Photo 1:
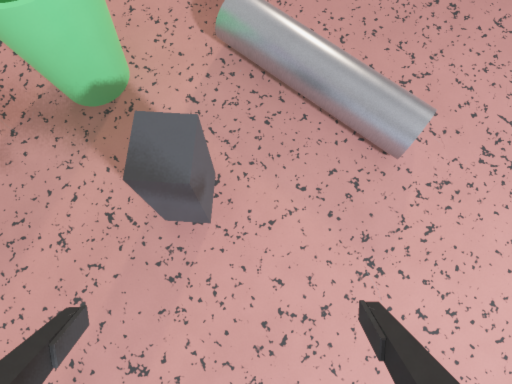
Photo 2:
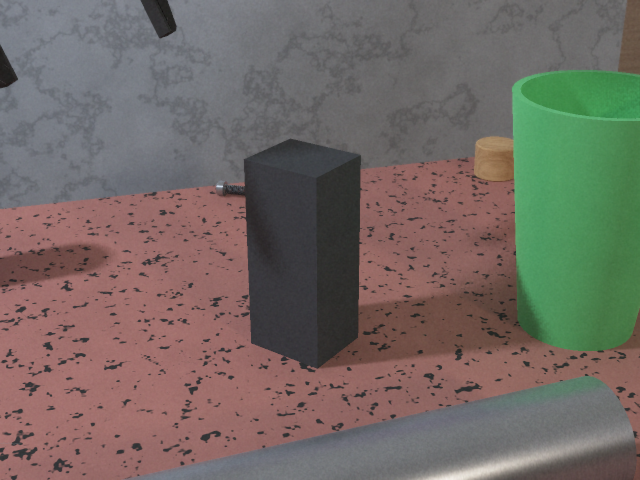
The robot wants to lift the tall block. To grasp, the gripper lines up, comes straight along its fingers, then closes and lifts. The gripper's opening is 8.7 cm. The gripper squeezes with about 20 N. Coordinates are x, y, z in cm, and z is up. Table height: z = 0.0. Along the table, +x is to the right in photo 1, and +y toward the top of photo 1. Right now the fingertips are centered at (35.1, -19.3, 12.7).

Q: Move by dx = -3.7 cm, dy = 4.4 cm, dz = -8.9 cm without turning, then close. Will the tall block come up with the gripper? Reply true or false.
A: false

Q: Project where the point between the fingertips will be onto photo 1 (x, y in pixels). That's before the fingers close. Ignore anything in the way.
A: (175, 231)

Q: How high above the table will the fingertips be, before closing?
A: 3.8 cm

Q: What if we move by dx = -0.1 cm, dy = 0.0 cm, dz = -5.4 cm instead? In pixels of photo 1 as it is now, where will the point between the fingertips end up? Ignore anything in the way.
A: (232, 310)

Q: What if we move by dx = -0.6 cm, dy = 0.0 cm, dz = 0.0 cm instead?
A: (206, 312)
